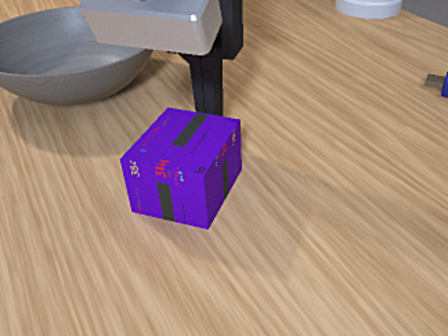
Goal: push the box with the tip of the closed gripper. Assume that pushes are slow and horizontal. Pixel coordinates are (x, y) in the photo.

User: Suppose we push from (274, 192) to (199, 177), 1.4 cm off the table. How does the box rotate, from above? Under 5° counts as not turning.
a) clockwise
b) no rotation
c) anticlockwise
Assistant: b
